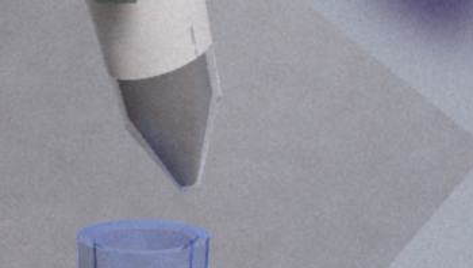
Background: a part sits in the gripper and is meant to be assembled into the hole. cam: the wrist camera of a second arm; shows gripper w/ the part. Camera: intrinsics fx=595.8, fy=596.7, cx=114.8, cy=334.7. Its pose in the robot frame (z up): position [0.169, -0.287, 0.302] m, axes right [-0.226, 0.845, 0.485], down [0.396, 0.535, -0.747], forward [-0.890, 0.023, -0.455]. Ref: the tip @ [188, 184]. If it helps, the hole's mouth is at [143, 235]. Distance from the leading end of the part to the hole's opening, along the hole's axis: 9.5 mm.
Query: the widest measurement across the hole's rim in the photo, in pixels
100

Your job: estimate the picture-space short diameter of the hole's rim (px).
25

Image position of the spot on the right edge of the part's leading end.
[199, 182]

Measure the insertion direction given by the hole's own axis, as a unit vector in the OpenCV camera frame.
[0.00, 0.91, 0.41]

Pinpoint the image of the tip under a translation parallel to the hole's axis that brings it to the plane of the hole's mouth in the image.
[186, 228]

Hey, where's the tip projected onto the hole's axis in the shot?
[144, 189]

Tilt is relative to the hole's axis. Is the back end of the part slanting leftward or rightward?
It slants leftward.

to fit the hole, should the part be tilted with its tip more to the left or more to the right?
left

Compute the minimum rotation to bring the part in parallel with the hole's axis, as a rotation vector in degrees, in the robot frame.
[-12, -20, -12]

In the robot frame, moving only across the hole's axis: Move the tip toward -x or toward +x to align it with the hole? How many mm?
7.5 mm +x

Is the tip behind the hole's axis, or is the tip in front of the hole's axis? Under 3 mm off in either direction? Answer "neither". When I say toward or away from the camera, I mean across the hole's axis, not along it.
Behind

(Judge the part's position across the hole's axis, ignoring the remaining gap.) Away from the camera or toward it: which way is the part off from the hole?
away

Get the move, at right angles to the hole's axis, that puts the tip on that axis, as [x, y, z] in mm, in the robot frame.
[7.5, -7.1, -4.1]

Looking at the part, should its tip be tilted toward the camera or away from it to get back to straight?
toward

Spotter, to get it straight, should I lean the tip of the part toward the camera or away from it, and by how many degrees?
Toward the camera, 22°

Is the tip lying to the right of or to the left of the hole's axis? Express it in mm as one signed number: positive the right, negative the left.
9.2

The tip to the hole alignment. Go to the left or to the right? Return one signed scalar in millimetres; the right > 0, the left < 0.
-9.2
